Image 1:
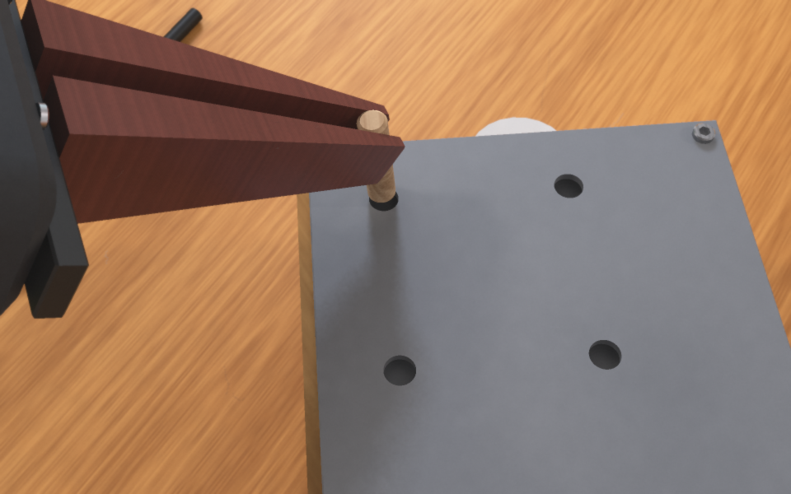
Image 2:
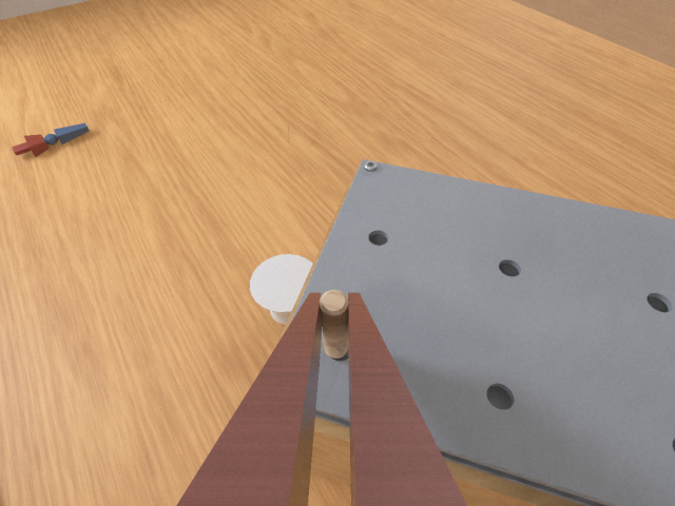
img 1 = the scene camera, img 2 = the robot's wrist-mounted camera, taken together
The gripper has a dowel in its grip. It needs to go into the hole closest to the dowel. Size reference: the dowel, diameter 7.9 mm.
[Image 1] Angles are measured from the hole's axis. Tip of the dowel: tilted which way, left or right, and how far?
4° to the right

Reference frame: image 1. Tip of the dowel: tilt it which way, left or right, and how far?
4° to the left

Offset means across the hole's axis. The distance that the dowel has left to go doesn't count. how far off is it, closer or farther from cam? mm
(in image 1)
farther, 1.3 mm

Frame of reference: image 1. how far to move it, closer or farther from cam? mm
closer, 1.3 mm
